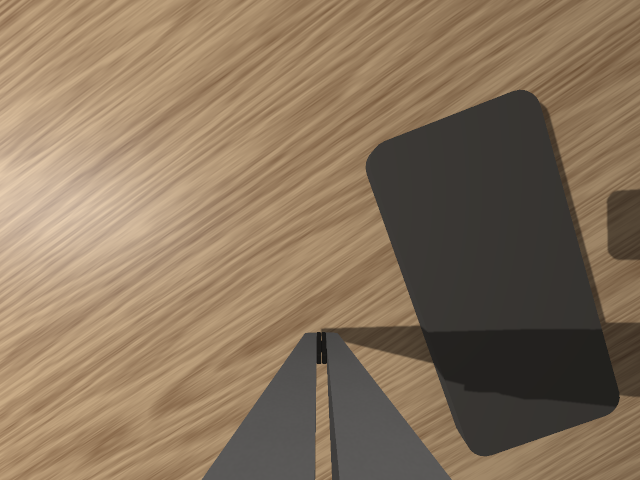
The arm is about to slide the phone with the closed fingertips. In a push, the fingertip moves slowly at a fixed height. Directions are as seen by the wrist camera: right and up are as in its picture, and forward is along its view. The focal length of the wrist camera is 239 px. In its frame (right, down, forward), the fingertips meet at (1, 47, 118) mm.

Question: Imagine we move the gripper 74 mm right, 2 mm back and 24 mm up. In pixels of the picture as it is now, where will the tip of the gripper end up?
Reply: (474, 288)

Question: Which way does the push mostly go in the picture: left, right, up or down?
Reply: right

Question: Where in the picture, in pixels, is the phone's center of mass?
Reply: (493, 284)

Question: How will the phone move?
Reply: It slides along with almost no turn.

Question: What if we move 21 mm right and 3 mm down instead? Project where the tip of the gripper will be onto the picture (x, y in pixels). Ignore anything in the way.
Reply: (363, 342)

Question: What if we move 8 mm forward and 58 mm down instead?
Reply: (321, 439)
